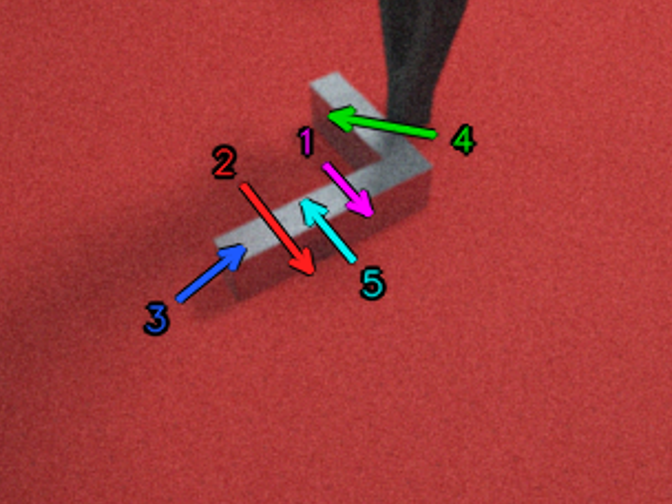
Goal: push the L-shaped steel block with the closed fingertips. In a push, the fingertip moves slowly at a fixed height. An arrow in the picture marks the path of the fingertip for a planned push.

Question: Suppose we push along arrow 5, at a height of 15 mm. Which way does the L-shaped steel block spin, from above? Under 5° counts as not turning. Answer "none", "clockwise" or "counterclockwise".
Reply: clockwise
